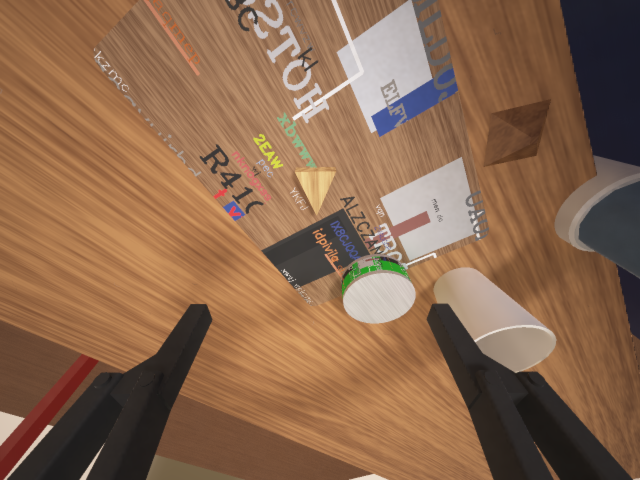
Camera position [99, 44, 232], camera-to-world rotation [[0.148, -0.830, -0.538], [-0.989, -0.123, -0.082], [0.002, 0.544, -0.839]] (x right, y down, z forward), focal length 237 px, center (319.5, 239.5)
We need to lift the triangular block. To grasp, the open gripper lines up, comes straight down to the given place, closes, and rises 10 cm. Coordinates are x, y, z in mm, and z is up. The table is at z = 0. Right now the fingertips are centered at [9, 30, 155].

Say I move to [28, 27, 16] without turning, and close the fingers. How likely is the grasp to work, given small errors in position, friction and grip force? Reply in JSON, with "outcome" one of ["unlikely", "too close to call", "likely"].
{"outcome": "unlikely"}

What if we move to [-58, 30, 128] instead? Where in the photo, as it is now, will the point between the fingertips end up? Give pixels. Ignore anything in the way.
[306, 343]

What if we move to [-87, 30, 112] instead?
[302, 346]
